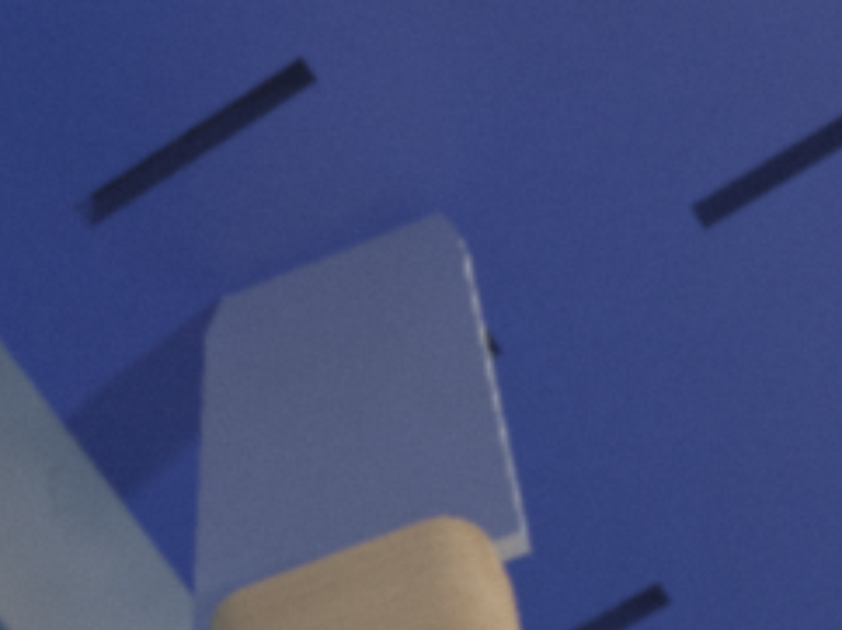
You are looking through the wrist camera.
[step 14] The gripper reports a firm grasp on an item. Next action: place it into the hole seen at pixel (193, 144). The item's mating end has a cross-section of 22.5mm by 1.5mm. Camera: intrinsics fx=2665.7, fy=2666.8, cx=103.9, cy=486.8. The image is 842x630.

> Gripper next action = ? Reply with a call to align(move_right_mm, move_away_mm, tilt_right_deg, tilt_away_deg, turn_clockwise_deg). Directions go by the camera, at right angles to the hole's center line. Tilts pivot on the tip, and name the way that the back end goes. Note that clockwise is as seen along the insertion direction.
align(-11.7, -9.8, 0, 0, -11)
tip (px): (332, 259)
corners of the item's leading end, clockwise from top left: (224, 298), (439, 212), (442, 220), (227, 305)
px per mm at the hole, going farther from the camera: 11.4
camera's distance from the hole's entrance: 22.8 cm
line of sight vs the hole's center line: 17°
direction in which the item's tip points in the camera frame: [0.05, -0.42, 0.91]
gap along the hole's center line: 1.8 mm
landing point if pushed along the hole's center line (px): (331, 252)
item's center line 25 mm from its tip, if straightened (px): (340, 370)
